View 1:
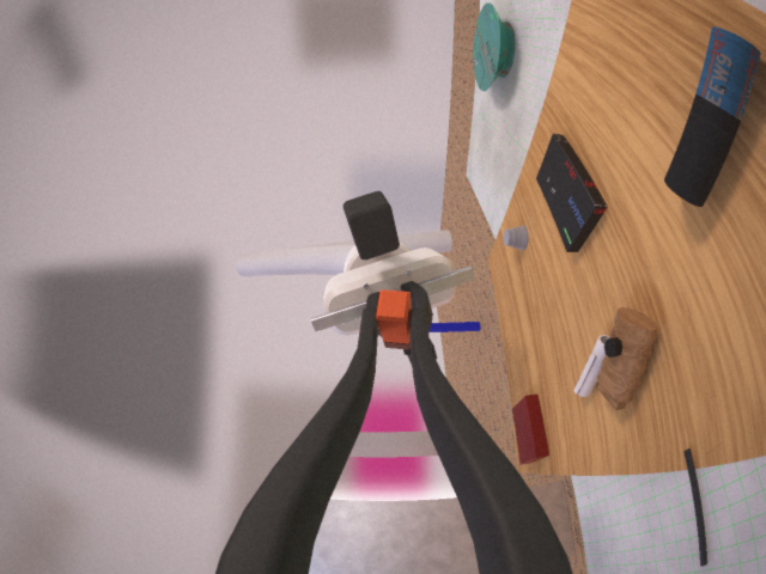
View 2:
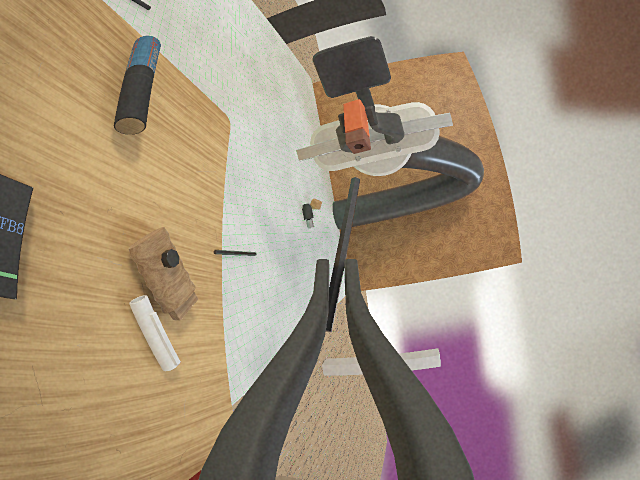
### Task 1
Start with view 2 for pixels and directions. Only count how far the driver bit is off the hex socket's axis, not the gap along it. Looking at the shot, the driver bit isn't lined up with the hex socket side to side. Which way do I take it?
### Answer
Right
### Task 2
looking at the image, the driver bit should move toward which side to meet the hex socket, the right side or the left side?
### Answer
the right side
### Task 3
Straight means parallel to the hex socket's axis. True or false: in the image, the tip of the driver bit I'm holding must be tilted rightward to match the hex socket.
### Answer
False
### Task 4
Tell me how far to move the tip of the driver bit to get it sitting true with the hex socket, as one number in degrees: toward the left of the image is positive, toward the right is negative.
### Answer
11°
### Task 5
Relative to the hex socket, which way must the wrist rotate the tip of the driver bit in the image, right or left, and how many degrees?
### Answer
Left, 11 degrees
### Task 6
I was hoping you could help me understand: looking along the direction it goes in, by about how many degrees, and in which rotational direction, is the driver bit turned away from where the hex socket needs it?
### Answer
19° clockwise
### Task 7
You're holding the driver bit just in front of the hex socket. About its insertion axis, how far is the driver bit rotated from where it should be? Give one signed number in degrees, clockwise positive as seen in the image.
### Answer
+19°
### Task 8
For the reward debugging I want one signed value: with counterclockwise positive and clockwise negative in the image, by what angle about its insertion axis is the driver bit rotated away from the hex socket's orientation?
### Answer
-19°
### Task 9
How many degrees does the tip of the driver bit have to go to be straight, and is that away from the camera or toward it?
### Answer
13°, toward the camera
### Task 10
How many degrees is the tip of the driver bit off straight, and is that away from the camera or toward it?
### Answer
13°, away from the camera
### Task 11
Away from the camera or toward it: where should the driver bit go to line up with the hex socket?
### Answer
Toward it
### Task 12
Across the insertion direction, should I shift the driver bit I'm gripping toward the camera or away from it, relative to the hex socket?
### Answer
I should shift it toward the camera.
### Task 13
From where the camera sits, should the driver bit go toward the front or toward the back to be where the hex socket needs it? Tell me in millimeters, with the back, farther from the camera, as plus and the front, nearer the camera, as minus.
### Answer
-0.7 mm
